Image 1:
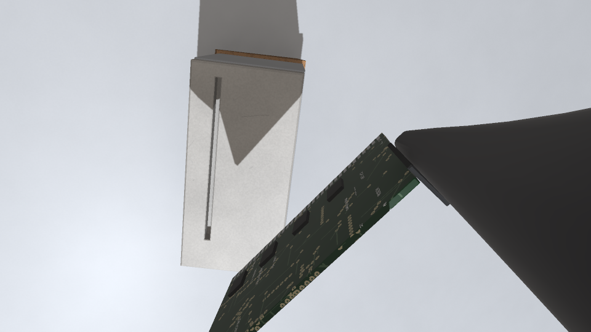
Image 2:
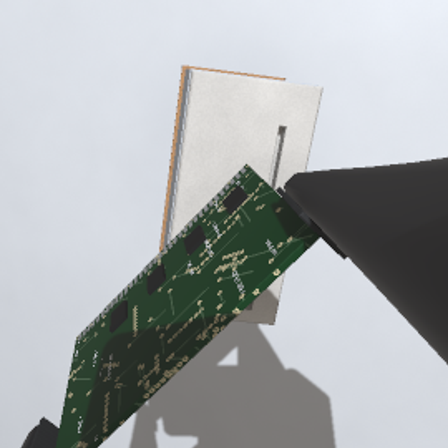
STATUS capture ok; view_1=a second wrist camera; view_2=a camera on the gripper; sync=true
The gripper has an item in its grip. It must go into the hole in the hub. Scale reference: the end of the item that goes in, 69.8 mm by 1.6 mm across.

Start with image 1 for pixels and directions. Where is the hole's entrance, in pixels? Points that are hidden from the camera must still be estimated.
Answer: [212, 163]
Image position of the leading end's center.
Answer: [304, 211]
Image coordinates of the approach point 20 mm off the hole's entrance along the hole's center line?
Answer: [202, 178]
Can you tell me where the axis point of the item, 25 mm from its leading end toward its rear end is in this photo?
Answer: [299, 243]
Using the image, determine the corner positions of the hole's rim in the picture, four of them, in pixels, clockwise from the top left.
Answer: [215, 78], [221, 79], [209, 238], [204, 238]
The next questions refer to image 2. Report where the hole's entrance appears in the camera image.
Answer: [264, 223]
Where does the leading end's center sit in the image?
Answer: [159, 255]
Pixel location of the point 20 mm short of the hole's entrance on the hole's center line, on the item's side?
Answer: [276, 242]
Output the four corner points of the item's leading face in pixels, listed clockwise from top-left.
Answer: [242, 166], [247, 170], [83, 336], [79, 333]
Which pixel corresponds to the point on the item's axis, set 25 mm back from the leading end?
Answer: [165, 300]
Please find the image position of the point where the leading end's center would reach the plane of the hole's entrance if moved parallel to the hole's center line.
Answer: [162, 213]
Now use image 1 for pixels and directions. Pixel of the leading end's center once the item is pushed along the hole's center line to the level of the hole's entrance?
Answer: [302, 172]
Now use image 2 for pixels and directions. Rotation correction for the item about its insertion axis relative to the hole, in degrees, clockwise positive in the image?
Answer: -36.1
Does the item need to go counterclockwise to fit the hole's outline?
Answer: Yes
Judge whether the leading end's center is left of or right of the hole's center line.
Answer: left
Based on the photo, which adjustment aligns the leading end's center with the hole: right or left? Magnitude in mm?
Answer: 35 mm right
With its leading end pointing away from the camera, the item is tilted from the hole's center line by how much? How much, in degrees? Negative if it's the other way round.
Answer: -3.6
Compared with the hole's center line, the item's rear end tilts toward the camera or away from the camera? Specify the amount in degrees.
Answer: 3.6° away
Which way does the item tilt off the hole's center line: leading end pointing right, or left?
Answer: left
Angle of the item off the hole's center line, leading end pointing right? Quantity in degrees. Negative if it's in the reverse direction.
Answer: -3.8
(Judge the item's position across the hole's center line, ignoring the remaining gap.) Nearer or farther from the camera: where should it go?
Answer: farther
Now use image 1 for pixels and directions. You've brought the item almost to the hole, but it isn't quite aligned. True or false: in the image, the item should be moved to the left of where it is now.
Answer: True
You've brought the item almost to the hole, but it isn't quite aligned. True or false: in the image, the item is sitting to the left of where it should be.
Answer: False
